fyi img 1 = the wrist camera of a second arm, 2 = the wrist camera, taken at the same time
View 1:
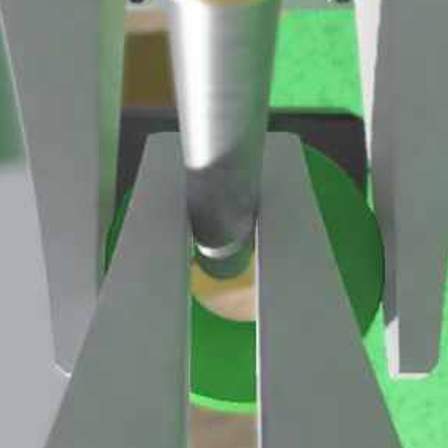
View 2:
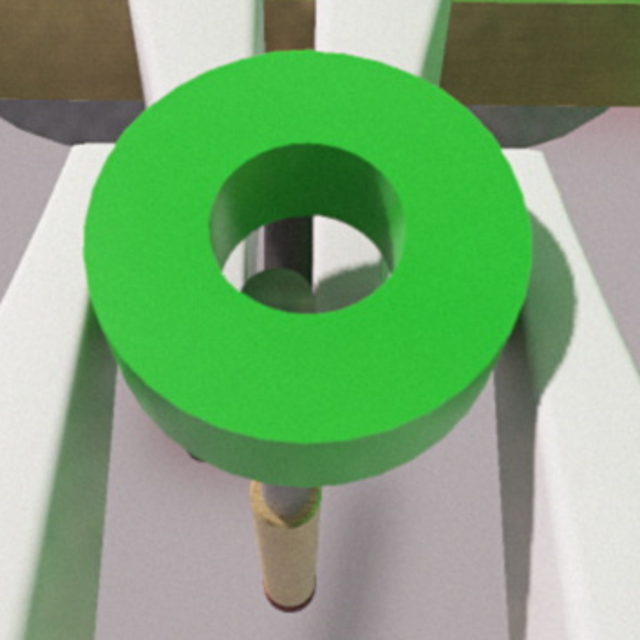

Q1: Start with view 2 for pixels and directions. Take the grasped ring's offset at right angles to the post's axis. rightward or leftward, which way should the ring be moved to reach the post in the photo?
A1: leftward
